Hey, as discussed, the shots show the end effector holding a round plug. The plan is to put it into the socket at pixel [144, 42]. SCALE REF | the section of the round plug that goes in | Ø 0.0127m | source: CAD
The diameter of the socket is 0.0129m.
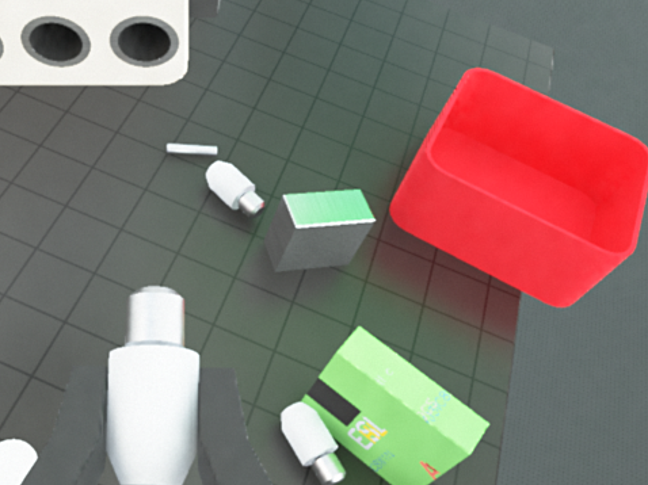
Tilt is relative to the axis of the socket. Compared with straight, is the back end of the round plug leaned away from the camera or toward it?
Away from the camera
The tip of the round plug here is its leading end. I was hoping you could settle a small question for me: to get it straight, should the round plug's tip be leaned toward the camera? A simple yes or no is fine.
No
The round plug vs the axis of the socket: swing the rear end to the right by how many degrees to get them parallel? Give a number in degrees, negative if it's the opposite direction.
0
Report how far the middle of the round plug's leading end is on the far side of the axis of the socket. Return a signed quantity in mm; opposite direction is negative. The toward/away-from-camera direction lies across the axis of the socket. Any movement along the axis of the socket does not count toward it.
+7
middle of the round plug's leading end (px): [155, 292]
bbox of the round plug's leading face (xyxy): [135, 286, 175, 298]
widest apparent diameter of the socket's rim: 53 px
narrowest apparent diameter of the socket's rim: 39 px
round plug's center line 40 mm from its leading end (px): [151, 481]
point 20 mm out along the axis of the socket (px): [141, 109]
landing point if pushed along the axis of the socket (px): [162, 62]
